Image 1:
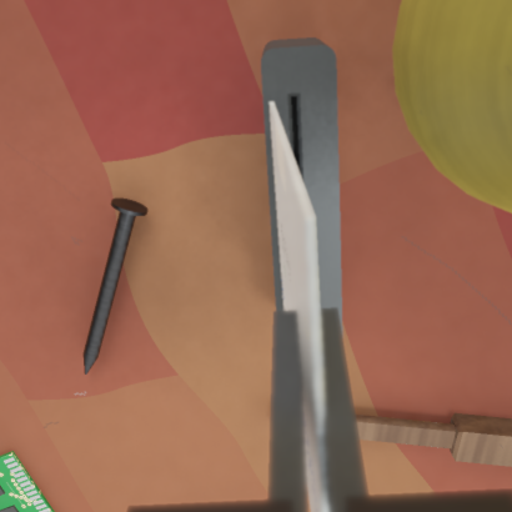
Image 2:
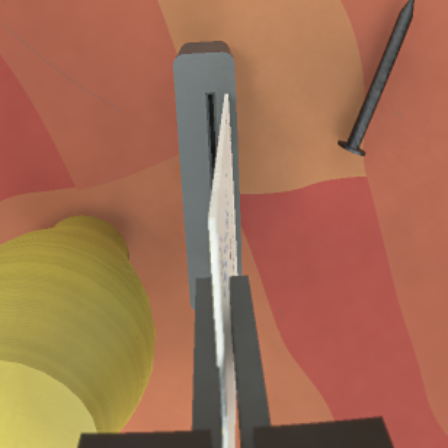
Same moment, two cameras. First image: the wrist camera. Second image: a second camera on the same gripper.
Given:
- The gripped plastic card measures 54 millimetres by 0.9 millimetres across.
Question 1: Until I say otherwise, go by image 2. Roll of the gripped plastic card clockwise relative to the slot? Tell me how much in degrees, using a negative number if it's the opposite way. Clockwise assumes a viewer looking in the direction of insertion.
-1

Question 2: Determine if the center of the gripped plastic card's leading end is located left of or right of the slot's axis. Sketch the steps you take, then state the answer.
Leading end at (232, 193), slot at (215, 193)
Gap along the axis ≈ 1.2 mm
Pushed straight in, it lands at (231, 191)
Its miss has a component of 16.3 px right
Scale that way ≈ 3.68 px/mm
Offset = 16.3 / 3.68 = 4.4 mm
Answer: right

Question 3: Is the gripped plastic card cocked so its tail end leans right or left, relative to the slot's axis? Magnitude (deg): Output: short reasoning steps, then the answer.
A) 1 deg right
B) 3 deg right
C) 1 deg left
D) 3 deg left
Leading end at (232, 193)
50 mm back along its center line: (228, 280)
If it were straight, that would be at (241, 281)
The difference has a component of 12.3 px left
At about 5.24 px/mm, that's 12.3 / 5.24 = 2.3 mm
Its tail end leans asin(2.3 / 50) = 3° that way, so its leading end points right
Answer: D
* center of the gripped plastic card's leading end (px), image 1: (280, 225)
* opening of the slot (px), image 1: (299, 221)
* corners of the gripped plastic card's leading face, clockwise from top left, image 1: (269, 108), (274, 108), (289, 329), (285, 329)
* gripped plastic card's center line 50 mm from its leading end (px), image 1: (297, 318)
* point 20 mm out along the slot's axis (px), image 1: (302, 250)
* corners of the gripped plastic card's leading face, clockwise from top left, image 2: (225, 99), (228, 99), (237, 277), (234, 277)
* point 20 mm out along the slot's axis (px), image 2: (216, 221)
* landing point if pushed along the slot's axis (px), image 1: (279, 224)

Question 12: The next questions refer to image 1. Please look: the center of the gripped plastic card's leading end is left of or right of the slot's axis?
left

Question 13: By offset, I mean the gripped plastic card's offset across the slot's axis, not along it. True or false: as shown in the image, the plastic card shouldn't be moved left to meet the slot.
True
